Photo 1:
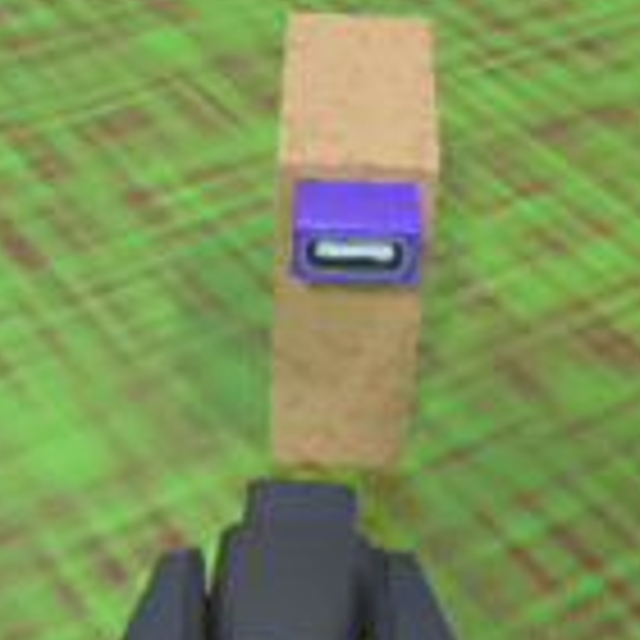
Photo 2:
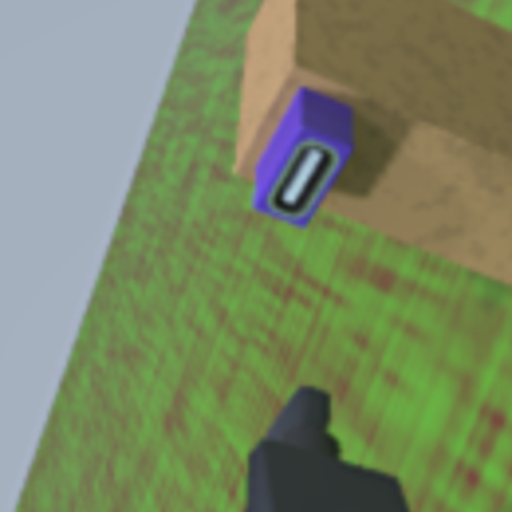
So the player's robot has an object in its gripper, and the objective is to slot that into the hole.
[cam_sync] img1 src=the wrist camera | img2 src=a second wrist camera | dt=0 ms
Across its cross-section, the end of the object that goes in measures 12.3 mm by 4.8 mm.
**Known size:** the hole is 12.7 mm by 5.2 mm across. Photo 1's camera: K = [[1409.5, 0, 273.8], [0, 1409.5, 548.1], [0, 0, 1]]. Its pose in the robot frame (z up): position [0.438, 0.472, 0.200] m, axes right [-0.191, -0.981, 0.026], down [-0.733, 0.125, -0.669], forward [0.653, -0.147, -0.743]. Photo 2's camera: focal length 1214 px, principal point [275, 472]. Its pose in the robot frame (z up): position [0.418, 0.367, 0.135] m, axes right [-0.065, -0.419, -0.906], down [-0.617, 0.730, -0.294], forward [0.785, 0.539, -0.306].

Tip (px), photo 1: [302, 494]
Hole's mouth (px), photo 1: [354, 255]
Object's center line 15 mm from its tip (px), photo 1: [290, 593]
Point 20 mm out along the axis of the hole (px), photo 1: [353, 355]
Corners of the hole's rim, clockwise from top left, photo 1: [306, 236], [404, 241], [401, 273], [305, 269]
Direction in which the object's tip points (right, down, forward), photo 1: [0.10, -0.72, 0.68]
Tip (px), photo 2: [298, 414]
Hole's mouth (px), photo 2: [302, 180]
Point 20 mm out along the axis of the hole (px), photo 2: [299, 270]
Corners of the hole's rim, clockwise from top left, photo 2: [305, 141], [337, 154], [299, 217], [268, 205]
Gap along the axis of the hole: 41 mm
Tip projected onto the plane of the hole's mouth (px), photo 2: [304, 214]
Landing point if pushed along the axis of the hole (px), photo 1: [311, 272]
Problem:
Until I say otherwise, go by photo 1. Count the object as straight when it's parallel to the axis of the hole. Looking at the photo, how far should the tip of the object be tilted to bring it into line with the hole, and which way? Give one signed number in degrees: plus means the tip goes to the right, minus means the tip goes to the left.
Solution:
-3°
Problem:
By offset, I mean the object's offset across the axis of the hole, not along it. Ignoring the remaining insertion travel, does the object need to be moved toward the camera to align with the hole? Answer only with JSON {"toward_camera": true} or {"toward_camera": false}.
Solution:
{"toward_camera": true}
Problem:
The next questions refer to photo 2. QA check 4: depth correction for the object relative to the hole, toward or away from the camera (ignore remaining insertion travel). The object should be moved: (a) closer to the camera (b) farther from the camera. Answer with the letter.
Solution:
a
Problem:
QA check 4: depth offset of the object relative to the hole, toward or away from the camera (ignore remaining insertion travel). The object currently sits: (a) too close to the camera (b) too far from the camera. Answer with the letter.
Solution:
b
